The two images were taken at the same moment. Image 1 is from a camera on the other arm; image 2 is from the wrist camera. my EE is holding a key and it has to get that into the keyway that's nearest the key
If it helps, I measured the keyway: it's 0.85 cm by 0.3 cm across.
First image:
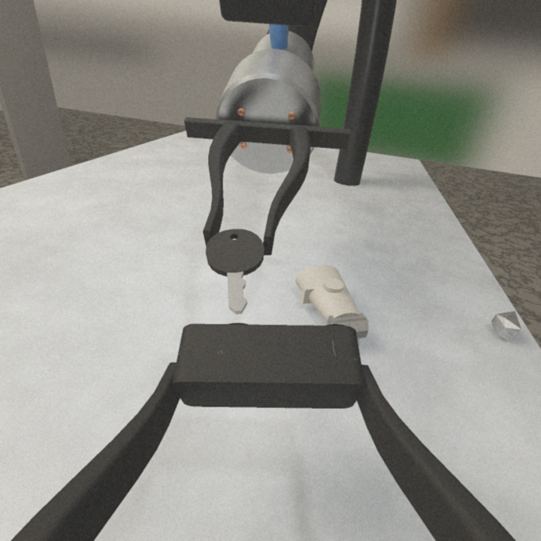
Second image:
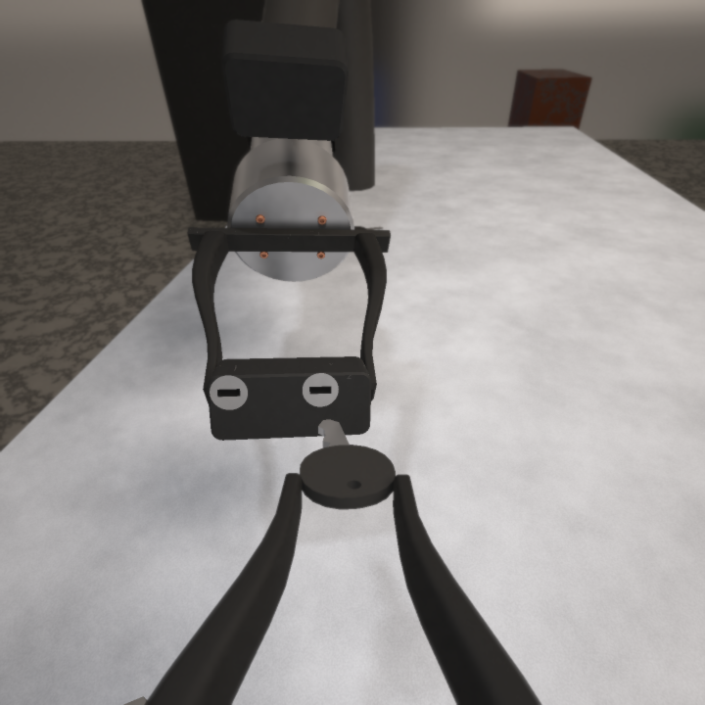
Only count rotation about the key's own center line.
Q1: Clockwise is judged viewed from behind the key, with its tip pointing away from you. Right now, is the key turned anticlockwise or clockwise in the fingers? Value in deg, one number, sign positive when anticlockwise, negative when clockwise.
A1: 0.0
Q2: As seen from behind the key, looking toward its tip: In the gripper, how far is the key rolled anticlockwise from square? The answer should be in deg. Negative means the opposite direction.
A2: 0.0
